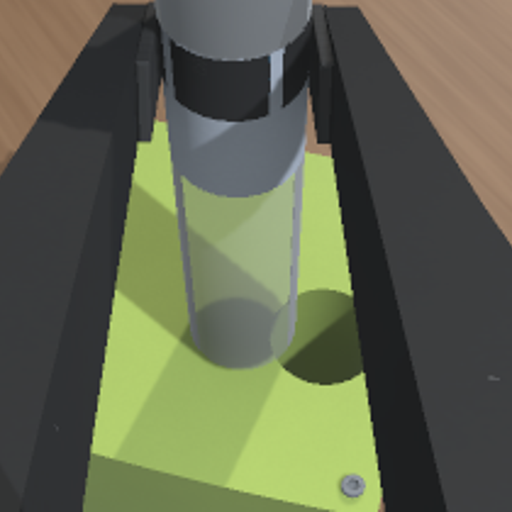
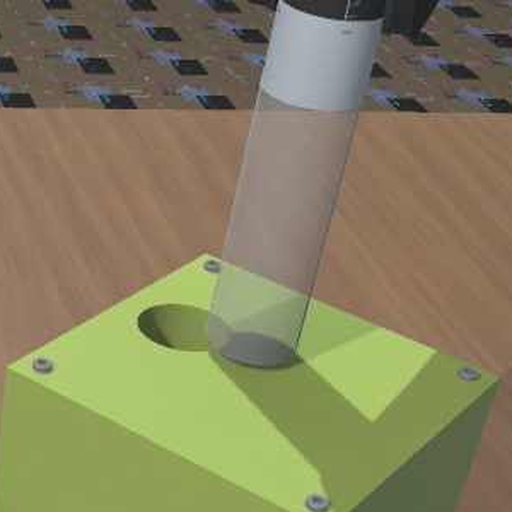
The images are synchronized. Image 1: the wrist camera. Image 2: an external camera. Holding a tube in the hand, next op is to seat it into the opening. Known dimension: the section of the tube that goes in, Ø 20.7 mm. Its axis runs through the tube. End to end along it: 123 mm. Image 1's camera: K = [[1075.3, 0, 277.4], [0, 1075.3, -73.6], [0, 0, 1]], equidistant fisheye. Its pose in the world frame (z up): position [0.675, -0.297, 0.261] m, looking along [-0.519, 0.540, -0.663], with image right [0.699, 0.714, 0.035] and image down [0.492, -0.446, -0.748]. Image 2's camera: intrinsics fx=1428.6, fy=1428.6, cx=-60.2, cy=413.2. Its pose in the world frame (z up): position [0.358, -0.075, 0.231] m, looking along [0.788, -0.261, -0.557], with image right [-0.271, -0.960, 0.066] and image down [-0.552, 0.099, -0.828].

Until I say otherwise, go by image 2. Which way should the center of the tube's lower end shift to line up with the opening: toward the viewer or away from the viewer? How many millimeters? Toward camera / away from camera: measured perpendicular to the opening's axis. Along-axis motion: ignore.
5 mm away
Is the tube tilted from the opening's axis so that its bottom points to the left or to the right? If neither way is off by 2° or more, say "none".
none
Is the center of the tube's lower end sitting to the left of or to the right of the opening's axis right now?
right
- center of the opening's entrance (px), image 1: (324, 336)
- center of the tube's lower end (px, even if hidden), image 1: (242, 325)
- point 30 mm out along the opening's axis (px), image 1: (336, 260)
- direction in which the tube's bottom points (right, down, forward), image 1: [-0.01, 0.75, 0.66]
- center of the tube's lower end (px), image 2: (249, 344)
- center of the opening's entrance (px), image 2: (183, 327)
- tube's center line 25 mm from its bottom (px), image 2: (273, 246)
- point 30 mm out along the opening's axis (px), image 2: (205, 210)
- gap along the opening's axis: 2 mm
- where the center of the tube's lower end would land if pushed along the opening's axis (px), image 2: (248, 350)
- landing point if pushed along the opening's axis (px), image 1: (242, 329)
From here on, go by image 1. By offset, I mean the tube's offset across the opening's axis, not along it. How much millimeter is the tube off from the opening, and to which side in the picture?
16 mm to the left
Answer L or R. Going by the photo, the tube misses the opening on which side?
L
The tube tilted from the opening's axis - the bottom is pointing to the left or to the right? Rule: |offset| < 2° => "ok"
ok
